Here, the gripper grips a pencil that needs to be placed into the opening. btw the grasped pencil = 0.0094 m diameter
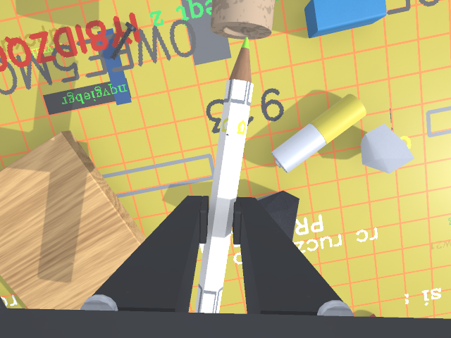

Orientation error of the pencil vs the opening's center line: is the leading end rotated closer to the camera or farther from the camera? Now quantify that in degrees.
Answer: farther, 3°
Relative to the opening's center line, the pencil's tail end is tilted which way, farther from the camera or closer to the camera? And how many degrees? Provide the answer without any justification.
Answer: closer, 3°
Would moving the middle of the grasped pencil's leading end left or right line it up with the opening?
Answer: left
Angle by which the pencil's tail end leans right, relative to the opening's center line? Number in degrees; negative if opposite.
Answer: -3
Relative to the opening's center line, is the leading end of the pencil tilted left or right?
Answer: right
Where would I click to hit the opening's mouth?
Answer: (240, 31)
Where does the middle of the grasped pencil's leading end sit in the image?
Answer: (246, 37)
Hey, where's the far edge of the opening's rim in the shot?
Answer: (240, 35)
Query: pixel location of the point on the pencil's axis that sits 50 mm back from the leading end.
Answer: (225, 181)
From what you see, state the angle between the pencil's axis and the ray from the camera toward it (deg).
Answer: 73°
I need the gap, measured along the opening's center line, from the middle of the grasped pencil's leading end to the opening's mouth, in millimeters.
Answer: 2 mm
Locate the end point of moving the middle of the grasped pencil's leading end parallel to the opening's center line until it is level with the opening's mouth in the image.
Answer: (247, 32)
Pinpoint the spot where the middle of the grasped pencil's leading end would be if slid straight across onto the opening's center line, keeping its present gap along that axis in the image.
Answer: (240, 36)
